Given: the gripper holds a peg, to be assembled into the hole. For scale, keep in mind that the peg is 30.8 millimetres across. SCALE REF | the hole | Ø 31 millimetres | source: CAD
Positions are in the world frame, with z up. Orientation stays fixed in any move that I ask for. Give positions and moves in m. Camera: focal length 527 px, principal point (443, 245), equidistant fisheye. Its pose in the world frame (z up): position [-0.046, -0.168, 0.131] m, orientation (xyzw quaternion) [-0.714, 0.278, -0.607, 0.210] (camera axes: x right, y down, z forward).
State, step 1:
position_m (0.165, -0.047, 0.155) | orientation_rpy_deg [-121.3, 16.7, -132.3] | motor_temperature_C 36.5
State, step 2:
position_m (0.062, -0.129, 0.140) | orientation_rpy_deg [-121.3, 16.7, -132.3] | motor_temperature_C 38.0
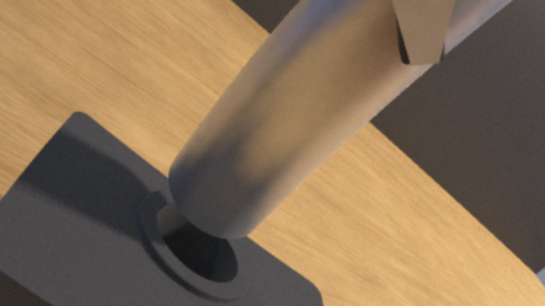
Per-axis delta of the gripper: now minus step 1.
(-0.103, -0.082, -0.015)
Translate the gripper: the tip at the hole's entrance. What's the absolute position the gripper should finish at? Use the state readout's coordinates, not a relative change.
(0.065, -0.134, 0.125)
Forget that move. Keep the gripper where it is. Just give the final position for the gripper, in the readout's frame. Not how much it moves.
(0.062, -0.129, 0.140)
